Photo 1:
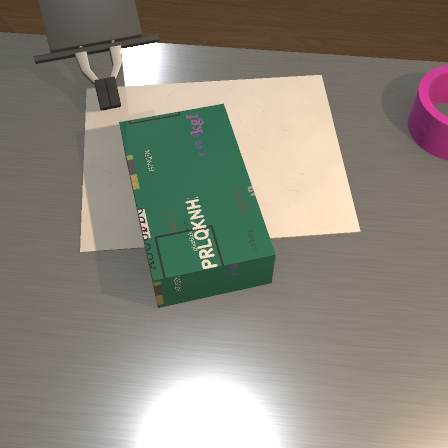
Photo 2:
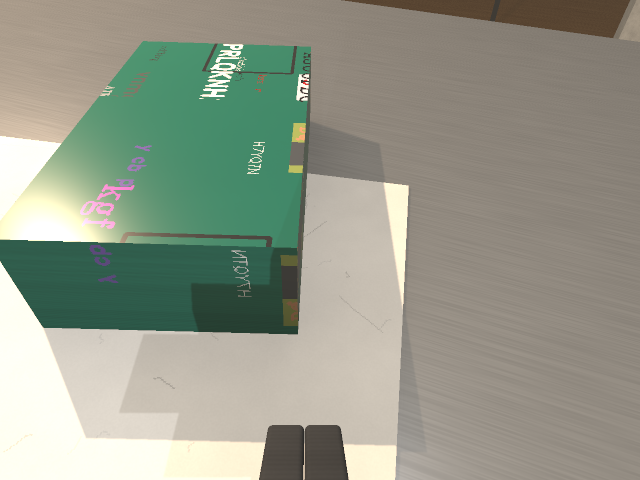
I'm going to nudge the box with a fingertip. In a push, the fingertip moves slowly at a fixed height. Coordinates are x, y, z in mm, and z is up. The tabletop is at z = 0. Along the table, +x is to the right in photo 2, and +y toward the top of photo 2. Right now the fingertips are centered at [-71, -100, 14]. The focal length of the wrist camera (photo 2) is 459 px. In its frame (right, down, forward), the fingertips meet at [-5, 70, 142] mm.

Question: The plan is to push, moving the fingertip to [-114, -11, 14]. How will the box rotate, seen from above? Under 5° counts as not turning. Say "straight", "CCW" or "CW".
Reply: straight
